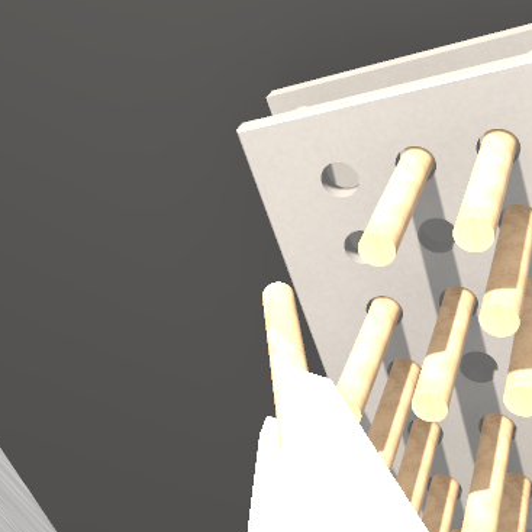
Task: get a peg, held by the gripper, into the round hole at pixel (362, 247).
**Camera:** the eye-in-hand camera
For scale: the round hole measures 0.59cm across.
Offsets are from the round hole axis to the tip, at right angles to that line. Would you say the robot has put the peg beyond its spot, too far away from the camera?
Yes
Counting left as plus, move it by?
-7.7 mm
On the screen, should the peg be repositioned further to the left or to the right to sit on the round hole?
It should be repositioned further to the right.
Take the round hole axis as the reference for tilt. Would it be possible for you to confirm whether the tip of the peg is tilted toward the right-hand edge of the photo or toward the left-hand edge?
It is tilted toward the left-hand edge.
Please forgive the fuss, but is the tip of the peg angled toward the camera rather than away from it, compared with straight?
No
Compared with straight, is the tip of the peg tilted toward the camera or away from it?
The tip is tilted 14° away from the camera.
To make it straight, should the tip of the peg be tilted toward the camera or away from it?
The tip should be tilted 14° toward the camera.
